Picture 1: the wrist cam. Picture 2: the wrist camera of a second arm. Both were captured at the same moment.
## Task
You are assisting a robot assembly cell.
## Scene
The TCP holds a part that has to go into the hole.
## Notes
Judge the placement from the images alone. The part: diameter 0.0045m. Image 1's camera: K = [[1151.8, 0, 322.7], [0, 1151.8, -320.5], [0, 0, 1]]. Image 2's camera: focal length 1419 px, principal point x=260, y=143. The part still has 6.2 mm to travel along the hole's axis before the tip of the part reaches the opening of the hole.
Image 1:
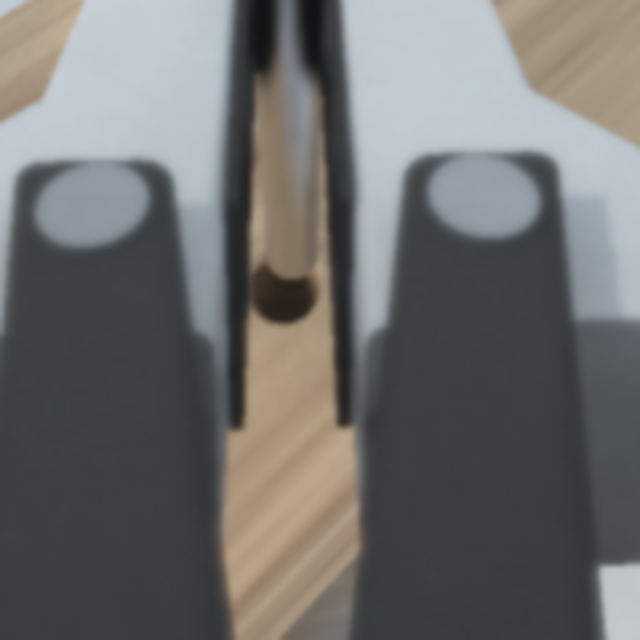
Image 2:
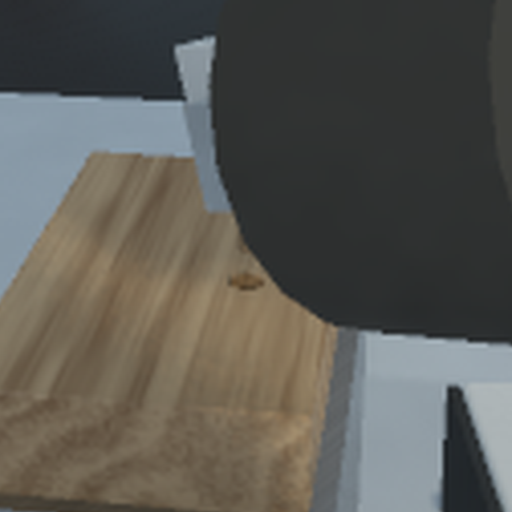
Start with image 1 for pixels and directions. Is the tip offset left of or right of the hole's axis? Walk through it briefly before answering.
Tip at x=292, y=251, hole at x=284, y=285
Gap along the axis ≈ 6.2 mm
Pushed straight in, it lands at x=292, y=285
Its miss has a component of 7.6 px right
Scale that way ≈ 11.37 px/mm
Offset = 7.6 / 11.37 = 0.7 mm
Answer: Right

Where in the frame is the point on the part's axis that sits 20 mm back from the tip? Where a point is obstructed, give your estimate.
x=289, y=122

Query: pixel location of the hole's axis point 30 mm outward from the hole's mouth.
x=282, y=93

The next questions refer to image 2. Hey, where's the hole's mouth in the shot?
x=247, y=280

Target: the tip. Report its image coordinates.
x=250, y=248

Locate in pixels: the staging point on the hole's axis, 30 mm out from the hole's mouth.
x=248, y=125

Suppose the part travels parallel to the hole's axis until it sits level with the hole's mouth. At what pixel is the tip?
x=250, y=279
